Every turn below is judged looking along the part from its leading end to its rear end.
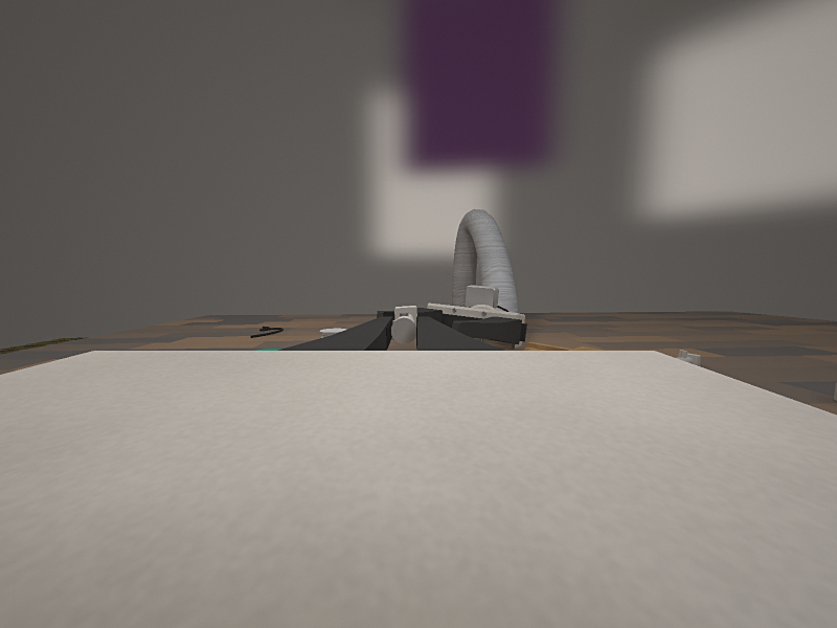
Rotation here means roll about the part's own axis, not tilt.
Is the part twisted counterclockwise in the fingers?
no
